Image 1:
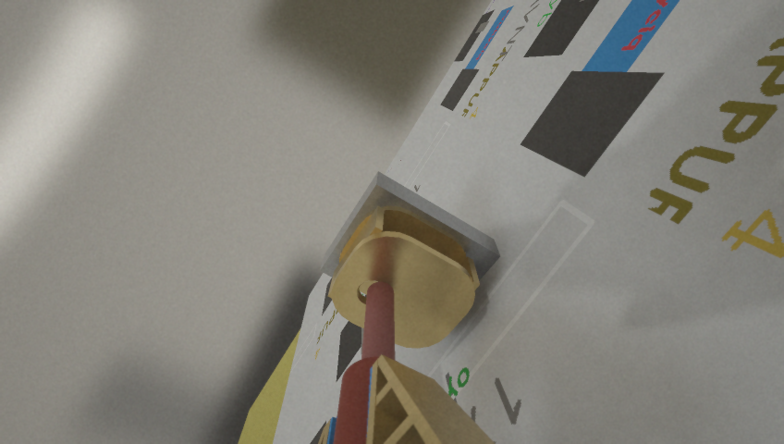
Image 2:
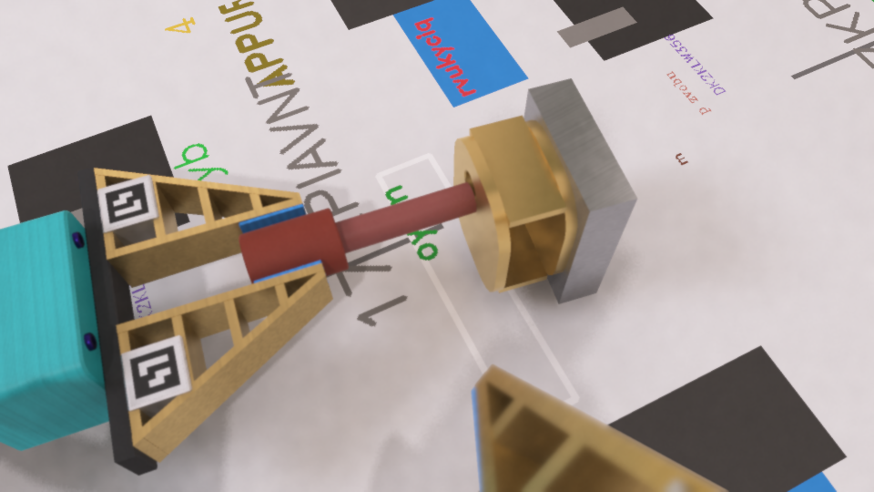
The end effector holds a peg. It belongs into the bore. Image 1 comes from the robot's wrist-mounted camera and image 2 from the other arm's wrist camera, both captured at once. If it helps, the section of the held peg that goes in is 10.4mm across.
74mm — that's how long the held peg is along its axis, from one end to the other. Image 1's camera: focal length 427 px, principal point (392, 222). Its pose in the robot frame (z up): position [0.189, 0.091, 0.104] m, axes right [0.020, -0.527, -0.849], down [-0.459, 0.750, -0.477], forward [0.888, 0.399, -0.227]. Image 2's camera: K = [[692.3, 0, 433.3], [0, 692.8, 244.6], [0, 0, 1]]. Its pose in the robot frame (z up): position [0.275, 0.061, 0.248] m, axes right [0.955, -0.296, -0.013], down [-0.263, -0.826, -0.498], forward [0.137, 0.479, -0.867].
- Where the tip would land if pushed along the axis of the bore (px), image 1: (380, 292)
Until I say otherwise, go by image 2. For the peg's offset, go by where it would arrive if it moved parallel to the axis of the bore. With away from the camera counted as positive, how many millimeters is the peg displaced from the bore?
1.0 mm
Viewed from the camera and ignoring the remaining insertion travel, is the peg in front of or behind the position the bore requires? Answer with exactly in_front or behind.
behind
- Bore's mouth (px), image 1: (372, 293)
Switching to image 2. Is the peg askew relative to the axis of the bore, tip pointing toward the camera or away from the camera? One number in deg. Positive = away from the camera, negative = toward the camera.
1
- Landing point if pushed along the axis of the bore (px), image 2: (472, 197)
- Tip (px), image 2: (470, 197)
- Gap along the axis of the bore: 0.4 mm
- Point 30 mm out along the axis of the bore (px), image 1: (366, 349)
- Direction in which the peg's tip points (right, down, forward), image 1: [0.00, -0.42, 0.91]
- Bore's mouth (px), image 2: (470, 187)
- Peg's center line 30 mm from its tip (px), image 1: (378, 347)
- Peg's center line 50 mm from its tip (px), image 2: (324, 243)
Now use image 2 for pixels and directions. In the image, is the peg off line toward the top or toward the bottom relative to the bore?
Toward the bottom
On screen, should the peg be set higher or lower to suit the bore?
higher
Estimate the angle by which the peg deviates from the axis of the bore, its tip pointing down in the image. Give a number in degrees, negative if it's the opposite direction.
-2
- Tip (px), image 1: (380, 293)
